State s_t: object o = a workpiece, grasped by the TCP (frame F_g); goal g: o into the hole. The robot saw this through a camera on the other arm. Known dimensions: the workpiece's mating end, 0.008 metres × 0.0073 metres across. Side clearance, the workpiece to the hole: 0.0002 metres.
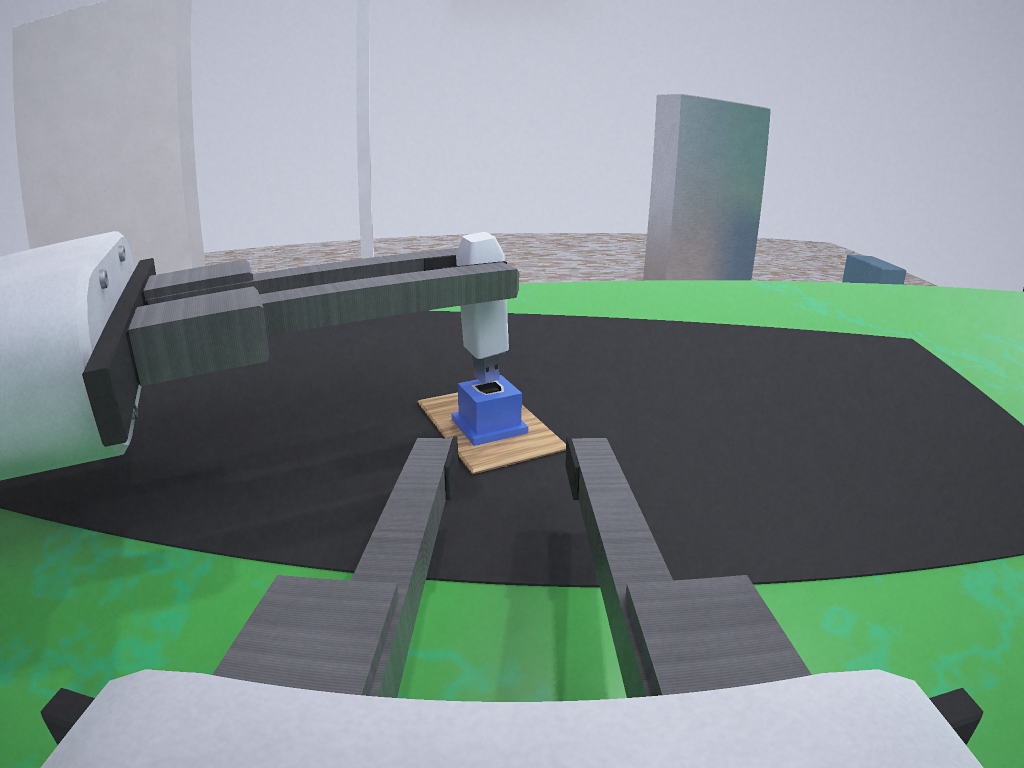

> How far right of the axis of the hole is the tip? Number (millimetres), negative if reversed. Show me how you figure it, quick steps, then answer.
Tip at (488, 377), hole at (489, 388)
Gap along the axis ≈ 2.3 mm
Pushed straight in, it lands at (488, 383)
Its miss has a component of 1.3 px left
Scale that way ≈ 2.76 px/mm
Offset = 1.3 / 2.76 = 0.5 mm
Answer: -0.5

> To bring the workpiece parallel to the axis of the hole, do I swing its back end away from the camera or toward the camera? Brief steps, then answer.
Tip at (488, 377)
50 mm back along its center line: (479, 245)
If it were straight, that would be at (489, 241)
The difference has a component of 3.1 px toward the camera
At about 0.61 px/mm, that's 3.1 / 0.61 = 5.1 mm
Its back end leans asin(5.1 / 50) = 6° that way, so its tip points away from the camera
Answer: away

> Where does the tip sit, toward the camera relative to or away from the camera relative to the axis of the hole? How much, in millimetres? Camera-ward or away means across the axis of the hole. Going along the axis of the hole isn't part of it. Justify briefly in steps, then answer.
Tip at (488, 377), hole at (489, 388)
Gap along the axis ≈ 2.3 mm
Pushed straight in, it lands at (488, 383)
Its miss has a component of 4.8 px away from the camera
Scale that way ≈ 1.2 px/mm
Offset = 4.8 / 1.2 = 4.0 mm
Answer: away, 4.0 mm

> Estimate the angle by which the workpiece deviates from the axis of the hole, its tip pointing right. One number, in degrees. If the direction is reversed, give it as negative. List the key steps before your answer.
Tip at (488, 377)
50 mm back along its center line: (479, 245)
If it were straight, that would be at (489, 241)
The difference has a component of 10.1 px left
At about 3.03 px/mm, that's 10.1 / 3.03 = 3.3 mm
Its back end leans asin(3.3 / 50) = 4° that way, so its tip points right
Answer: +4

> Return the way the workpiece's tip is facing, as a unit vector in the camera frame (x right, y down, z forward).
[0.04, 0.85, 0.52]

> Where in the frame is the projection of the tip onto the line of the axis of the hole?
(489, 382)
